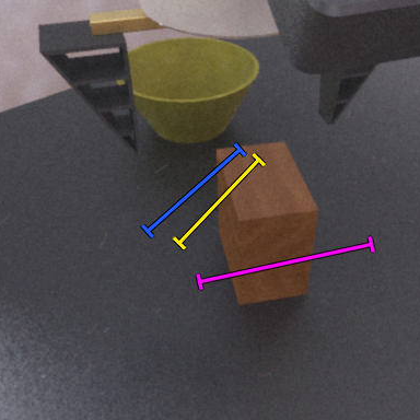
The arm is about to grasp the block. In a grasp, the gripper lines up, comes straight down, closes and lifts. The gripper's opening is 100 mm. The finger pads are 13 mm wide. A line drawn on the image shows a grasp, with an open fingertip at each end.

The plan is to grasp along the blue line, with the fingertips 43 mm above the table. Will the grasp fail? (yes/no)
yes
